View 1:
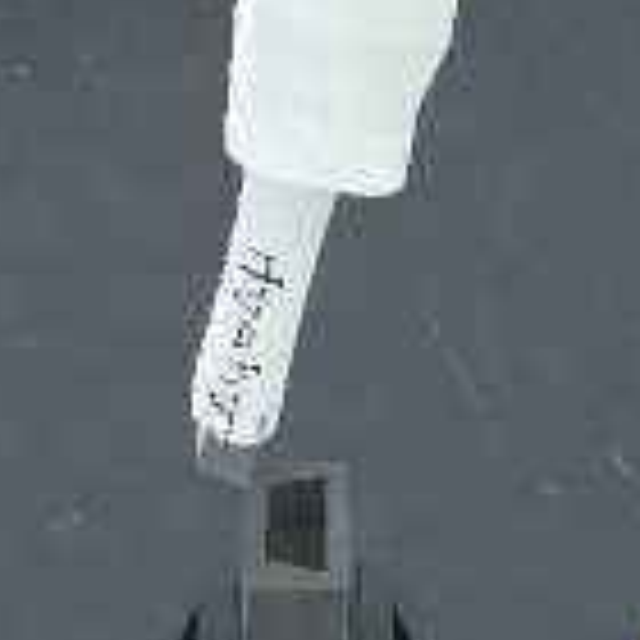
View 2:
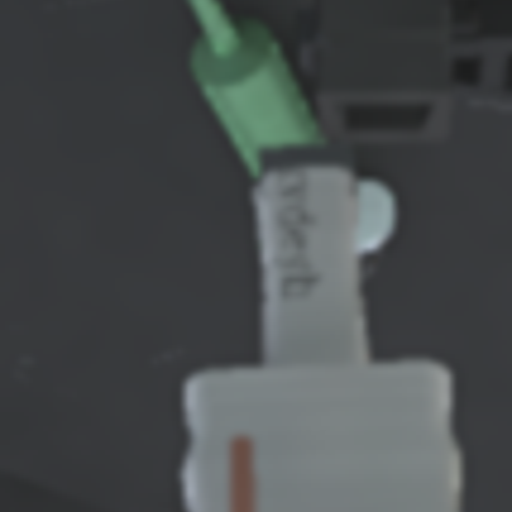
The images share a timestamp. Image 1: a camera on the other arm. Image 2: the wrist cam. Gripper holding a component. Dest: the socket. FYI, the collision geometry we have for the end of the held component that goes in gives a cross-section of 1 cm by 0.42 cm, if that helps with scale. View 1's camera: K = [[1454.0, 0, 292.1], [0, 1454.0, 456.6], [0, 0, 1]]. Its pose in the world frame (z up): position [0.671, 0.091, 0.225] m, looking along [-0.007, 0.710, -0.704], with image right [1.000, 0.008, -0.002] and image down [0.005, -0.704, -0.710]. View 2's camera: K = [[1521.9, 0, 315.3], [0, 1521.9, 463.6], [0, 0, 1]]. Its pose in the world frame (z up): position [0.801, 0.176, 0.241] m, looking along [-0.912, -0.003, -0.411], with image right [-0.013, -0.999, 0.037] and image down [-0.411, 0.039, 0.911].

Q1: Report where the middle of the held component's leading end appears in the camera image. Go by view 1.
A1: (224, 441)
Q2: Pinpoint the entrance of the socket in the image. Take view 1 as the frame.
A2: (296, 521)
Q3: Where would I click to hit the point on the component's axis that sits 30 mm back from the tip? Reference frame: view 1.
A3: (303, 128)
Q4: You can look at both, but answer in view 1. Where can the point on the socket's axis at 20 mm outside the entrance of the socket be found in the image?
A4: (298, 313)
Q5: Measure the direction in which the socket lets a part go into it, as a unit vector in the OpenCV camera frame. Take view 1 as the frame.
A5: [0.00, 0.74, 0.68]
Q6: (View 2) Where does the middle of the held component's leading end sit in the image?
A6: (305, 157)
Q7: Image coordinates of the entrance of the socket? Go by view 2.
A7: (383, 117)
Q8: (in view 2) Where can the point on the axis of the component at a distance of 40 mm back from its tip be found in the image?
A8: (321, 454)
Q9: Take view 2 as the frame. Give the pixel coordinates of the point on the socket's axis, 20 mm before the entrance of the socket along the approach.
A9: (387, 281)
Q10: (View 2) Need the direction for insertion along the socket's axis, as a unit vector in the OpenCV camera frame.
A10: [0.00, -0.91, 0.42]
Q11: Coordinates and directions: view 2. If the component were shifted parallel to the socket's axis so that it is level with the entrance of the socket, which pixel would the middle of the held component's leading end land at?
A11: (305, 152)
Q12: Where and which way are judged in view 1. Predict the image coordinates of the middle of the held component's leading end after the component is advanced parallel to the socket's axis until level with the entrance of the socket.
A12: (224, 448)
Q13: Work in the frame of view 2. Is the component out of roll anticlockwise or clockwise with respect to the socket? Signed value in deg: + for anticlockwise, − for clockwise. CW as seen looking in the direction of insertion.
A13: 0
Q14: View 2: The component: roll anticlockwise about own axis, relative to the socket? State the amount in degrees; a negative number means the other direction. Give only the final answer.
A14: 0
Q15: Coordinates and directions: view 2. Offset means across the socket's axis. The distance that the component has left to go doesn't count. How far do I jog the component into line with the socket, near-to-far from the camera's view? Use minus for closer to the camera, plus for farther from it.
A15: -6 mm
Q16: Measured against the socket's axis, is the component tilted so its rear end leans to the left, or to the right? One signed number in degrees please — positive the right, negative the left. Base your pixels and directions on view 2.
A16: +3
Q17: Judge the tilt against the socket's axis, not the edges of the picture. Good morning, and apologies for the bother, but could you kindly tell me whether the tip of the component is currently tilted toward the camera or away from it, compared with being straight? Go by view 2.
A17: Away
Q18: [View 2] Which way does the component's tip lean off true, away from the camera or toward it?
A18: Away
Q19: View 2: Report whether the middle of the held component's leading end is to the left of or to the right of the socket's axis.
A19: left
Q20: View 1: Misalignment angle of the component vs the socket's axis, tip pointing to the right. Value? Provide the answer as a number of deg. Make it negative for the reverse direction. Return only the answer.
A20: -12
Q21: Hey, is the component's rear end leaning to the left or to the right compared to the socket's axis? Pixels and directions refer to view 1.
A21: right
